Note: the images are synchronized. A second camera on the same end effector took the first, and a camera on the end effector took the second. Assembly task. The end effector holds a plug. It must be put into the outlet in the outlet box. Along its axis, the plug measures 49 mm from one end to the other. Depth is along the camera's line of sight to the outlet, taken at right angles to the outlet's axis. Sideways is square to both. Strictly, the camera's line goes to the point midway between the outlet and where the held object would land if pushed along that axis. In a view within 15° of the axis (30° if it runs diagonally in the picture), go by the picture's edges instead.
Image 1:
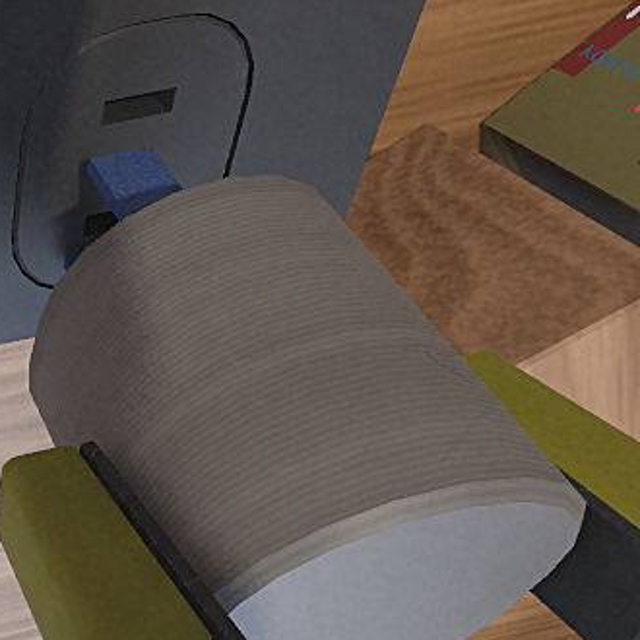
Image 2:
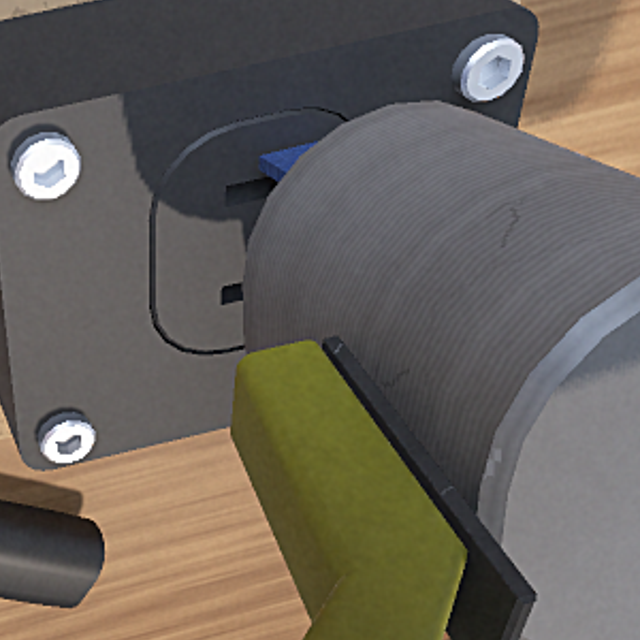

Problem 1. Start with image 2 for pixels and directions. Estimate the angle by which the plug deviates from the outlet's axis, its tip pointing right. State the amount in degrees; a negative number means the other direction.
-7.2

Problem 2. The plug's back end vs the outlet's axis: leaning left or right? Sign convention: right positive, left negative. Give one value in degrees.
7.2

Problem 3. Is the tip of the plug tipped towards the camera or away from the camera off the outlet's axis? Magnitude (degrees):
5.5° away

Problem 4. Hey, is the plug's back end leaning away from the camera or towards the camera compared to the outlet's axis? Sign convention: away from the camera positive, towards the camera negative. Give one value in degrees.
-5.5

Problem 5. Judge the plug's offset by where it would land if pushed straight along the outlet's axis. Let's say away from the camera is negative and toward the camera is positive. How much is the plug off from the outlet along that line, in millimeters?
+1.5 mm

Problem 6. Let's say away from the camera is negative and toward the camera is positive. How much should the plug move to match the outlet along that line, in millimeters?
-1.5 mm
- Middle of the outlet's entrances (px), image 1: (127, 165)
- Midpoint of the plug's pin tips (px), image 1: (104, 208)
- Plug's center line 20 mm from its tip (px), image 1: (189, 343)
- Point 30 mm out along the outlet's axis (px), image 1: (307, 334)
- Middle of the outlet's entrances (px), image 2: (256, 240)
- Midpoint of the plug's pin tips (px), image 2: (286, 212)
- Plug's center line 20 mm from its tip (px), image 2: (403, 291)
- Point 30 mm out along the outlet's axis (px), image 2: (411, 423)
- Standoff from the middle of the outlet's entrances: 1.3 mm
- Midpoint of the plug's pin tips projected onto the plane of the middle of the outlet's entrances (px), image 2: (281, 206)
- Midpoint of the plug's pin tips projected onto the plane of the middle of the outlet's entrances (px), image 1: (98, 202)
